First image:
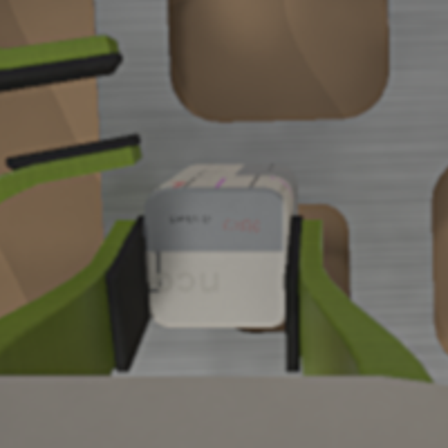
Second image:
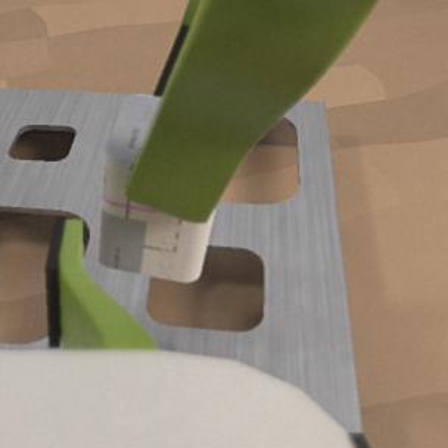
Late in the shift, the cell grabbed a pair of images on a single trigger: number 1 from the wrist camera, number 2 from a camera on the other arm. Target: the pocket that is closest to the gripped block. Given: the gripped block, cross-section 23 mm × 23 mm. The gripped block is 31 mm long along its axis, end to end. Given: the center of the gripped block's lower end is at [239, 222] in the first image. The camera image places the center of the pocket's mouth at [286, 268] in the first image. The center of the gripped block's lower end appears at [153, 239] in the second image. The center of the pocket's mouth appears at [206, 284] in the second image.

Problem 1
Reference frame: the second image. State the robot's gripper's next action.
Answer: Tilt the gripped block's tail end 7° left and 3° farther from the camera, pivoting on its leading end. Shift the gripped block 12.6 mm right and 7.0 mm farther from the camera. Then push it straight in.

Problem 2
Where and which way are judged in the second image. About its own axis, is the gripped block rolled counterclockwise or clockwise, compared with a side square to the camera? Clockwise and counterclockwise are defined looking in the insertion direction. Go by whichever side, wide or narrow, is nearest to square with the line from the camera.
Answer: Clockwise
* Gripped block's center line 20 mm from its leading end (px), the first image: [226, 244]
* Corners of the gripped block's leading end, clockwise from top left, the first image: [182, 167], [294, 167], [295, 276], [185, 276]
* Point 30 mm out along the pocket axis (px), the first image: [281, 287]
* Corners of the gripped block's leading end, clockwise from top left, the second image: [116, 199], [206, 215], [196, 284], [96, 265]
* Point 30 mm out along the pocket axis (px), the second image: [210, 194]
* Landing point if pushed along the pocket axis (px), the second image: [155, 304]
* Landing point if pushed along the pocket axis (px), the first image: [248, 216]

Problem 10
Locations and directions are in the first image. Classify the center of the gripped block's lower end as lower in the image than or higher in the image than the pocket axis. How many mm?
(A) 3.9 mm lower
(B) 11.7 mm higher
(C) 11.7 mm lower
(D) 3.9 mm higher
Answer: B
